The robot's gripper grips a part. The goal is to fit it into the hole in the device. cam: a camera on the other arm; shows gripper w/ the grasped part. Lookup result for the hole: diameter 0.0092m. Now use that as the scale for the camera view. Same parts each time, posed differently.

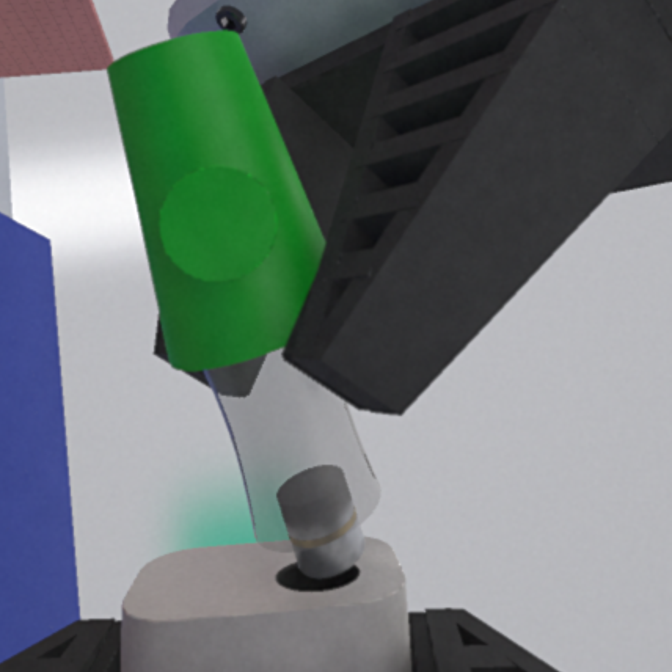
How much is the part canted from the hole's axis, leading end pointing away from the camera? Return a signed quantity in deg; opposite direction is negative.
13
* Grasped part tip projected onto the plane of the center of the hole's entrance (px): [333, 568]

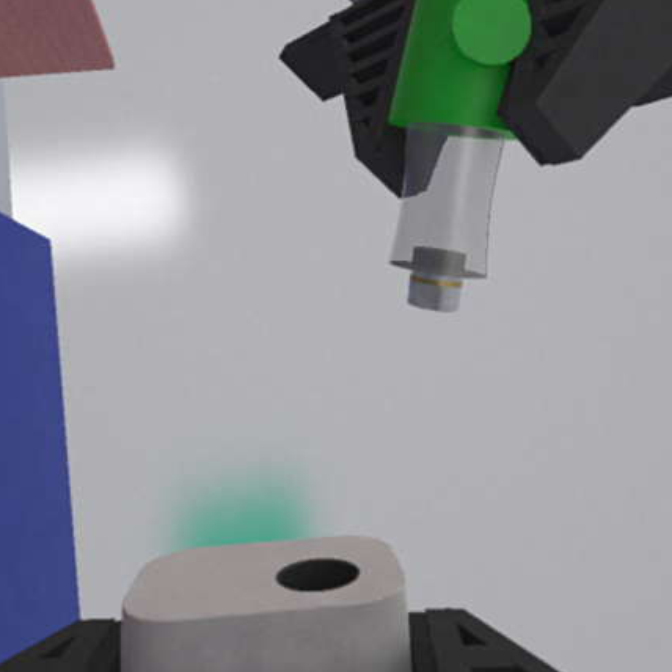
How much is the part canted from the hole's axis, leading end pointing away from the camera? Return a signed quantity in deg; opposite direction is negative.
10
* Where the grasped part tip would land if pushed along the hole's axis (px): [448, 507]

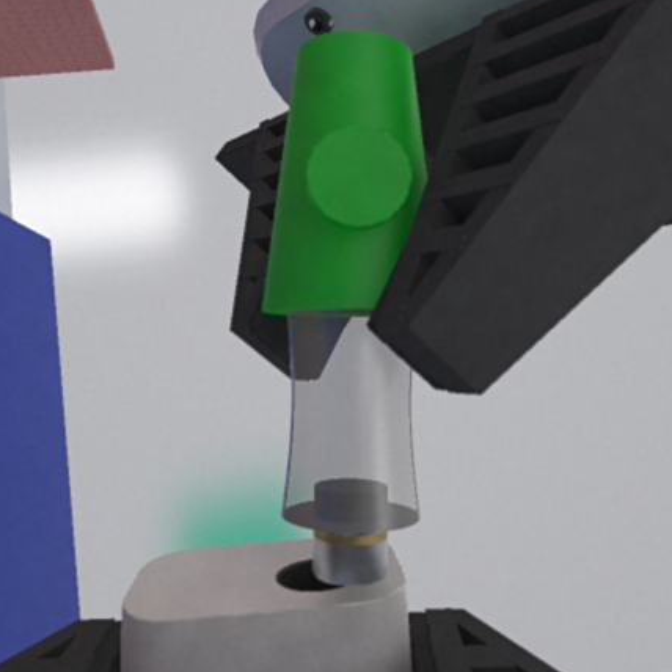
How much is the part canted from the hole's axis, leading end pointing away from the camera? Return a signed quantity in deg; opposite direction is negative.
-3
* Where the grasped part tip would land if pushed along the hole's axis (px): [351, 586]

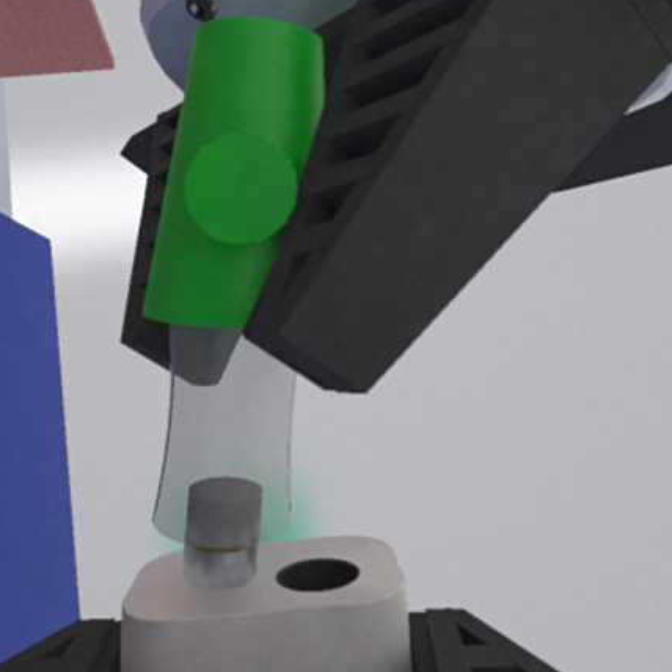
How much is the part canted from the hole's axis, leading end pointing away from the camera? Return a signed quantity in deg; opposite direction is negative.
6
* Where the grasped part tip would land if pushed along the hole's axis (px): [219, 589]

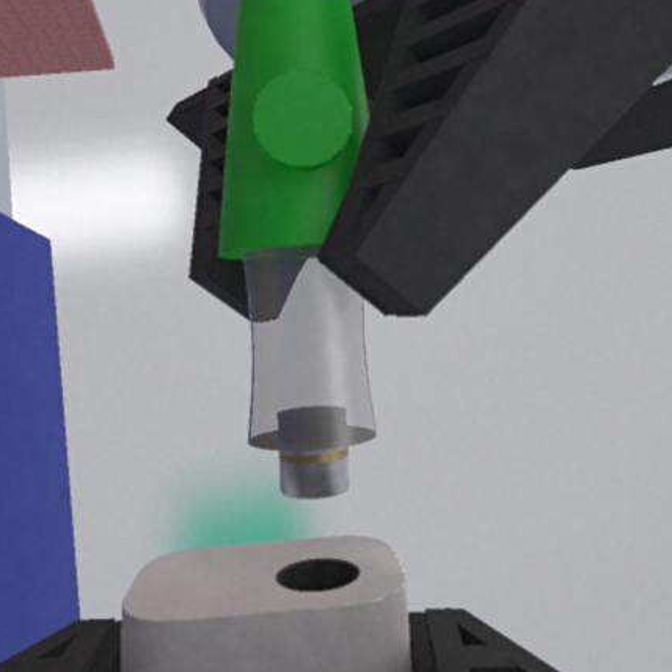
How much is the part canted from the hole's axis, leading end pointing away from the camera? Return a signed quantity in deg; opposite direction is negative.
0
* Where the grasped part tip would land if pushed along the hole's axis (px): [318, 573]
